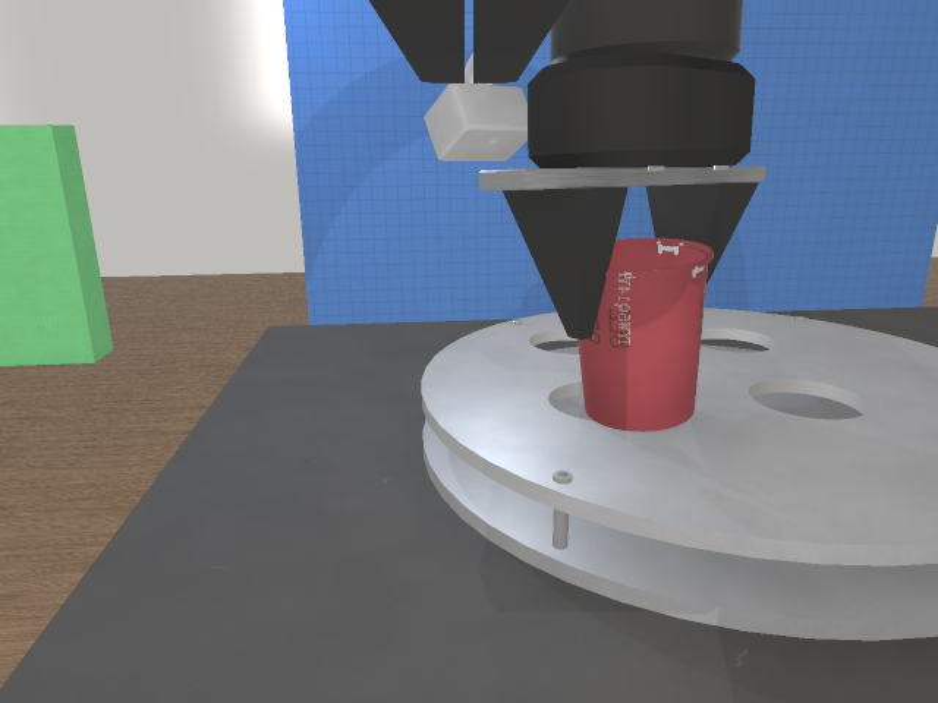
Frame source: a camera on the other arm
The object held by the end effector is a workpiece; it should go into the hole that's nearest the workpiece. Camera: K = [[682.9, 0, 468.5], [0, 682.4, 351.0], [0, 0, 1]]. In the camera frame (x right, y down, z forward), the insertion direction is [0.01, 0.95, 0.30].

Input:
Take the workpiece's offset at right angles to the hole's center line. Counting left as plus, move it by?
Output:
14.1 mm
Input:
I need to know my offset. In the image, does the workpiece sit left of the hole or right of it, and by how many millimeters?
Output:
Right of it, 14.1 mm
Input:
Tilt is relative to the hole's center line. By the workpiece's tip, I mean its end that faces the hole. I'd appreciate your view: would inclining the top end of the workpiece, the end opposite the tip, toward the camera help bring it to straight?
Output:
No
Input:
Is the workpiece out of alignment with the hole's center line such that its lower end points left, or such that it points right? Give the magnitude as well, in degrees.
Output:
4 degrees right
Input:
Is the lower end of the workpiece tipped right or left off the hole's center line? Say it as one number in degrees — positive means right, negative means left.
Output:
4
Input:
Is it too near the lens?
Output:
Yes
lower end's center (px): [638, 407]
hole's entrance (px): [603, 400]
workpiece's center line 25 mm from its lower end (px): [638, 347]
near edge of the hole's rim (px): [600, 421]
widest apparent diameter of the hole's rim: 111 px
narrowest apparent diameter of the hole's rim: 40 px
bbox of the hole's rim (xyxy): [548, 381, 659, 421]
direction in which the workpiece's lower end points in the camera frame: [0.09, 0.93, 0.35]
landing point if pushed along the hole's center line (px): [637, 416]
